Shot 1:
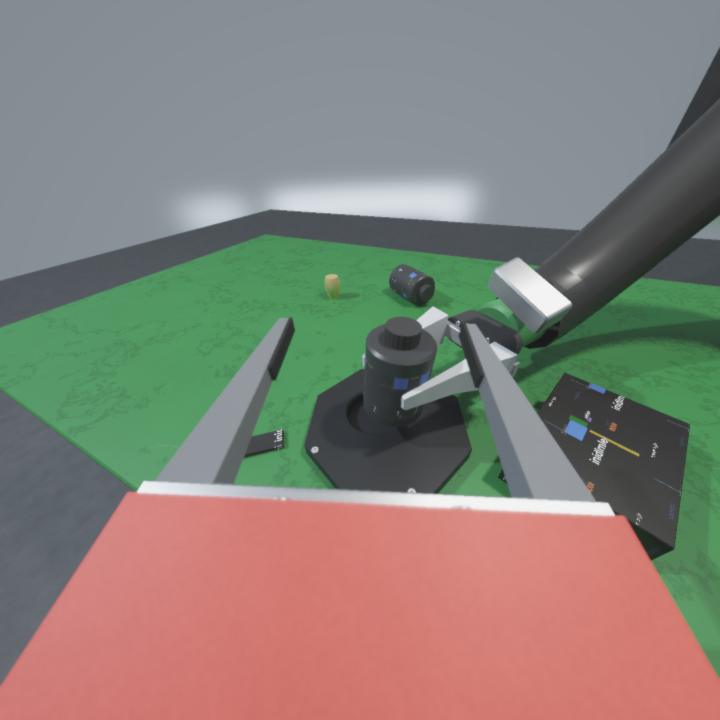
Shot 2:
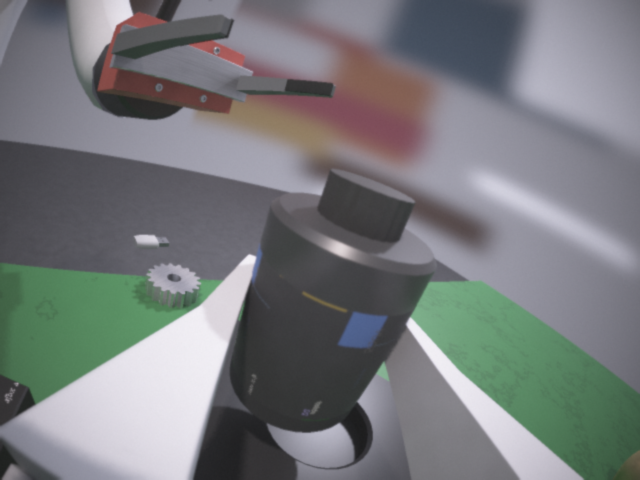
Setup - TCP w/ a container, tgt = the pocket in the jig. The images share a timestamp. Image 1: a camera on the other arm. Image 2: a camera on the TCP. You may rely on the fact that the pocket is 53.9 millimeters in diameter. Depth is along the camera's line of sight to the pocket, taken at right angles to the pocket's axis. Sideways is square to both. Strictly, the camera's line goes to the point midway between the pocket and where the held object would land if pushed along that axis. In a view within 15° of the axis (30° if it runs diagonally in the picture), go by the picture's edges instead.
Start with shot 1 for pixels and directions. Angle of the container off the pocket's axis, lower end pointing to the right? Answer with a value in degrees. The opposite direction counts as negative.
-4
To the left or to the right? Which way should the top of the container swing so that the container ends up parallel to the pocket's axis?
Left
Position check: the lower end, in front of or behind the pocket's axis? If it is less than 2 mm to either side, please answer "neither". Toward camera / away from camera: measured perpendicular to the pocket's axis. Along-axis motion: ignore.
In front
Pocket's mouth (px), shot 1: [374, 410]
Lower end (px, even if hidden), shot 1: [392, 404]
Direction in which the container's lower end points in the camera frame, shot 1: [-0.04, 0.78, 0.63]
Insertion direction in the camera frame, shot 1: [0.03, 0.78, 0.62]
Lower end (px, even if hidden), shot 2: [292, 381]
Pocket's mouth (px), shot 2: [320, 419]
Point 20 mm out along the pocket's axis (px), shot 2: [336, 394]
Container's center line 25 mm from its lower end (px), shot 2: [311, 337]
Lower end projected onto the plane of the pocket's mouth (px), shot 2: [274, 418]
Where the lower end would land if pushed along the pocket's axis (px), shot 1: [391, 423]
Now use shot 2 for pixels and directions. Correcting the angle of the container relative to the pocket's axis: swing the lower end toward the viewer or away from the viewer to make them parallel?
Toward
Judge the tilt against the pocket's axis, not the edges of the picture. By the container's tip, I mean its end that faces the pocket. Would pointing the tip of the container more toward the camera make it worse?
No
